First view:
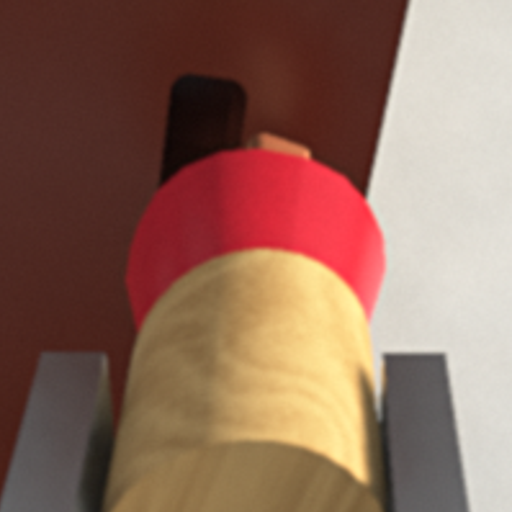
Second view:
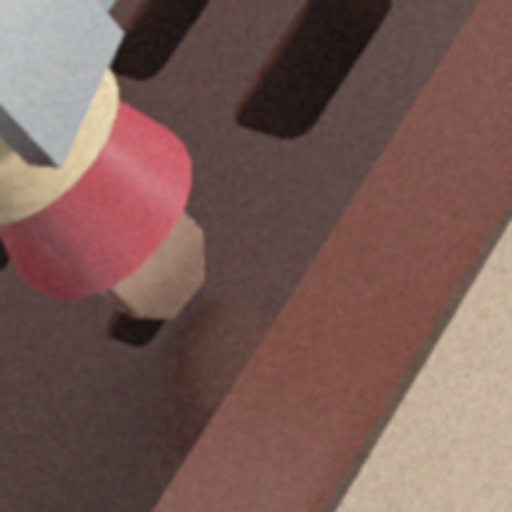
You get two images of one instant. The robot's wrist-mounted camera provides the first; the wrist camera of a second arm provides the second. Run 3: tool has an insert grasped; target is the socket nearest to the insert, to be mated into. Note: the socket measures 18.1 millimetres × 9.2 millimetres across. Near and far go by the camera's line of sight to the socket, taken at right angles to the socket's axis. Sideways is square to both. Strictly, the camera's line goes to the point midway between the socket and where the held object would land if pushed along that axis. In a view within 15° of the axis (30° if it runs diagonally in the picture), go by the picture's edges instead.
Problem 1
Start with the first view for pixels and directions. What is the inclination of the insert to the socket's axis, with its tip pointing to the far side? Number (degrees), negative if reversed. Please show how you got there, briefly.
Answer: If it were straight, the insert would be seen about 24° from end-on
It's seen about 27° from end-on
Its tail end leans 27 - 24 = 3° to the far side, so its tip points to the near side
Answer: -3
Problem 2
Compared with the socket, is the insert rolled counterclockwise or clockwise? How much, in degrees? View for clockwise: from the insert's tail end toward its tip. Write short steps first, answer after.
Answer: Across its tip, its midline runs from [247, 163] to [275, 173]
Matched to the socket, that would run from [246, 166] to [276, 171]
So it's rolled about 11° clockwise
Answer: clockwise, 11°
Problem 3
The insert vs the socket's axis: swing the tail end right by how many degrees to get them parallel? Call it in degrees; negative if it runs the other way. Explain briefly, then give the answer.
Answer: Tip at [261, 168]
50 mm back along its center line: [247, 433]
If it were straight, that would be at [288, 403]
The difference has a component of 42.3 px left
At about 11.49 px/mm, that's 42.3 / 11.49 = 3.7 mm
Its tail end leans asin(3.7 / 50) = 4° that way, so its tip points right
Answer: 4
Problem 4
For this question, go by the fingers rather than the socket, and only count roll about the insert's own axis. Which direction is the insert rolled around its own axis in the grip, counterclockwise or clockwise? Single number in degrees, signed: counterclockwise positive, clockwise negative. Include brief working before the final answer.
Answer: Across its tip, its midline runs from [247, 163] to [275, 173]
Square in the fingers, that would run from [246, 168] to [276, 168]
So it's rolled about 21° clockwise
Answer: -21
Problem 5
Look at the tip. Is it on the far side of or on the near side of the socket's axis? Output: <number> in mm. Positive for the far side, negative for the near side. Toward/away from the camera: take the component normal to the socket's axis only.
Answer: 1.5
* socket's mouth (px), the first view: [201, 149]
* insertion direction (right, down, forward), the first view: [-0.07, -0.57, 0.82]
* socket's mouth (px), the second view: [154, 293]
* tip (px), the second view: [181, 294]
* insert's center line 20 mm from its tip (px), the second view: [113, 222]
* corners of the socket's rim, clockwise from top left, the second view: [163, 237], [210, 253], [144, 351], [98, 333]
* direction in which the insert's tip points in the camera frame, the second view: [0.47, 0.52, 0.72]
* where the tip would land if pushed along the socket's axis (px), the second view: [190, 307]
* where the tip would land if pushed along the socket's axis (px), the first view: [259, 157]
